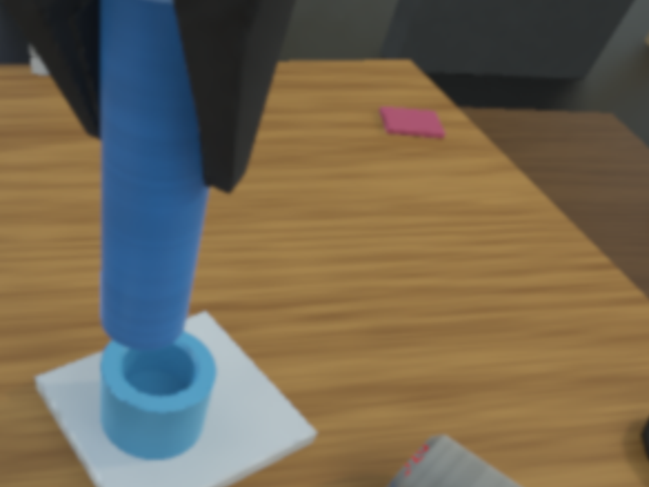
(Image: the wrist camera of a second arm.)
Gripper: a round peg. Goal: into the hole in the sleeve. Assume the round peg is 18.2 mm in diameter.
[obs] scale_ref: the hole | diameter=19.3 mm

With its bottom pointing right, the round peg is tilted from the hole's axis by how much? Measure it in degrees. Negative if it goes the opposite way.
0
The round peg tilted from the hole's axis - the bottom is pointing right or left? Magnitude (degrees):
0°
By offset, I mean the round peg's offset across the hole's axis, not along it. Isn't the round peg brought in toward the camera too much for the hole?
Yes
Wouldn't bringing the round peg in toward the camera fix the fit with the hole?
No
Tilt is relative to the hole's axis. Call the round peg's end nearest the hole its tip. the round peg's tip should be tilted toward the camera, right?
yes
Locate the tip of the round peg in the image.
[143, 318]
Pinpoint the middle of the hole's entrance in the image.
[158, 364]
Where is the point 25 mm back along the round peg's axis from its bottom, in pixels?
[152, 218]
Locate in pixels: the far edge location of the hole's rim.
[161, 338]
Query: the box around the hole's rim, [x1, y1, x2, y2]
[121, 337, 195, 393]
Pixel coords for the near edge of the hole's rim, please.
[156, 393]
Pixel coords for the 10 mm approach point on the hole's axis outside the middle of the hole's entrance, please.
[162, 337]
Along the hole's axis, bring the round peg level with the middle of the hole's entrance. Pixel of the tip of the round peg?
[137, 390]
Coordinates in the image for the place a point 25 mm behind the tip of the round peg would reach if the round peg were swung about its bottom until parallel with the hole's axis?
[151, 215]
